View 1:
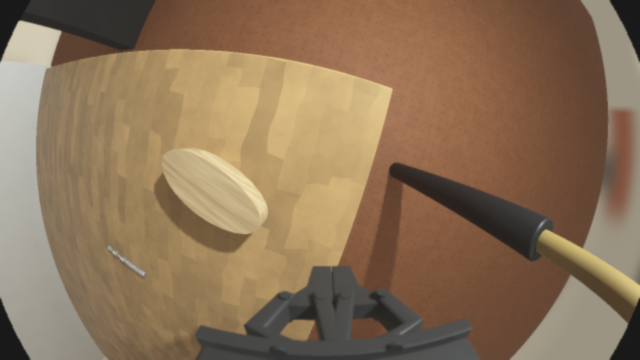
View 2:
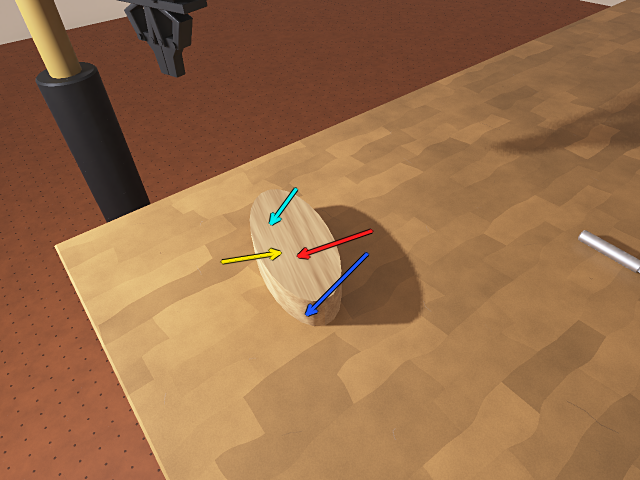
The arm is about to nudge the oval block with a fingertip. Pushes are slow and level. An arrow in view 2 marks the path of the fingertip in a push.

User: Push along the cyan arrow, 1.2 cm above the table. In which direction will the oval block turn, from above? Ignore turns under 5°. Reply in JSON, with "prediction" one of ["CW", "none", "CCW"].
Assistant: {"prediction": "CCW"}
